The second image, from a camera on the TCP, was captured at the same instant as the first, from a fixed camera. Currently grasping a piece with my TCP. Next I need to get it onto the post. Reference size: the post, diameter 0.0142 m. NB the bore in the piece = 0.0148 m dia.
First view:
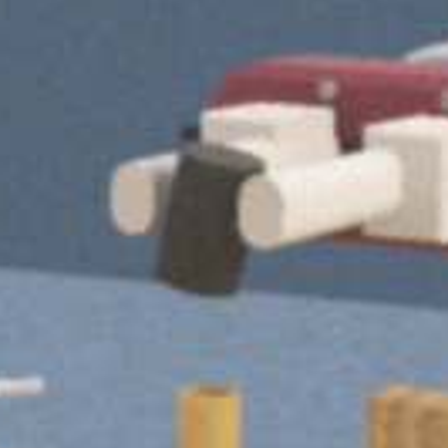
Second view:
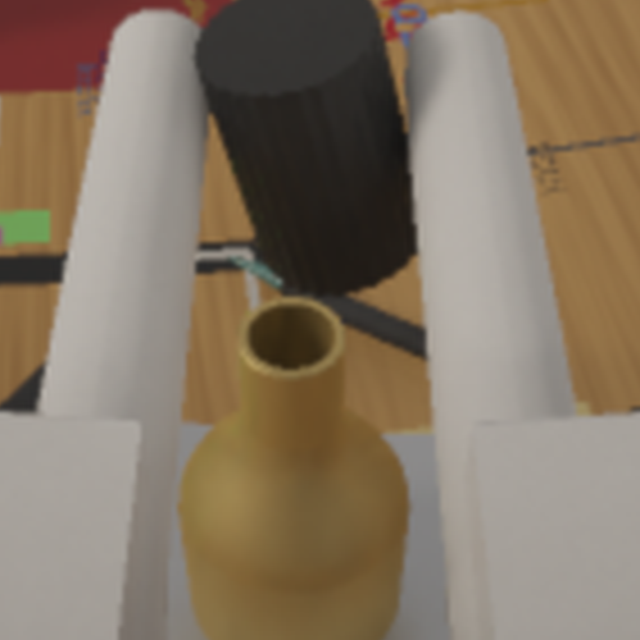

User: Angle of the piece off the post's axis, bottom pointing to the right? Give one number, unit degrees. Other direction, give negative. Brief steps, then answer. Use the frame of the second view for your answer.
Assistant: Bottom at (344, 233)
20 mm back along its center line: (306, 106)
If it were straight, that would be at (347, 103)
The difference has a component of 40.8 px to the left
At about 9.33 px/mm, that's 40.8 / 9.33 = 4.4 mm
Its top leans asin(4.4 / 20) = 13° that way, so its bottom points to the right
So: 13
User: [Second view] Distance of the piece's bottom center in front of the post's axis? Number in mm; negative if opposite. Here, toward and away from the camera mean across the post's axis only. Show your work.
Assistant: The second view: bottom at (344, 233), post at (291, 335)
The first view: bottom at (195, 282), post at (209, 392)
Let g be the gap along the axis, d the offset away from the second view's camera, and s the offset to the right in the second view
s ≈ 6.4 mm
In the second view it looks 12.0 mm out along the axis: 0.64 g + 0.77 d - 0.02 s = 12.0
In the first view it looks 24.3 mm out along the axis: 0.97 g - 0.19 d + 0.11 s = 24.3
Solving: g = 23.6 mm, d = -3.8 mm
So: 3.8
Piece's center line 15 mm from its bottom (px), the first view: (209, 219)
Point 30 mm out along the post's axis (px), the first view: (212, 258)
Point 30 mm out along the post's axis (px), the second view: (289, 170)
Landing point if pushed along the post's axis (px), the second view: (340, 358)
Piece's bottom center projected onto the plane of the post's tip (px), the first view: (193, 385)
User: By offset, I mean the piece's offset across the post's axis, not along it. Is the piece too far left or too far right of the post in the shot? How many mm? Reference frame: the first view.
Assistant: Left, 3.5 mm
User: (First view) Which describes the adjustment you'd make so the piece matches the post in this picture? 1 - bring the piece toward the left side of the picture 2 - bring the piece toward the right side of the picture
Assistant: 2
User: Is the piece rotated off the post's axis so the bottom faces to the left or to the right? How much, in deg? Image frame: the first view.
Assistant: Left, 11°
